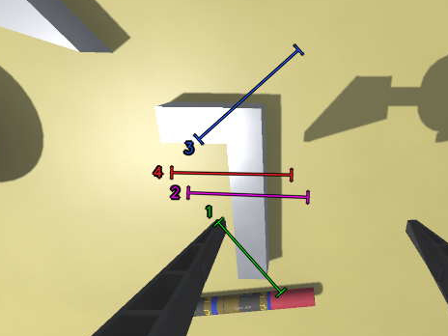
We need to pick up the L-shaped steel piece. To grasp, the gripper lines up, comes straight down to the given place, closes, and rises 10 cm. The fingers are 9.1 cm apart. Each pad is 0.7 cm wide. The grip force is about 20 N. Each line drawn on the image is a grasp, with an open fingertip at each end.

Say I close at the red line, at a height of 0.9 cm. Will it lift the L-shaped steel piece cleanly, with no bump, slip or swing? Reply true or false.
true
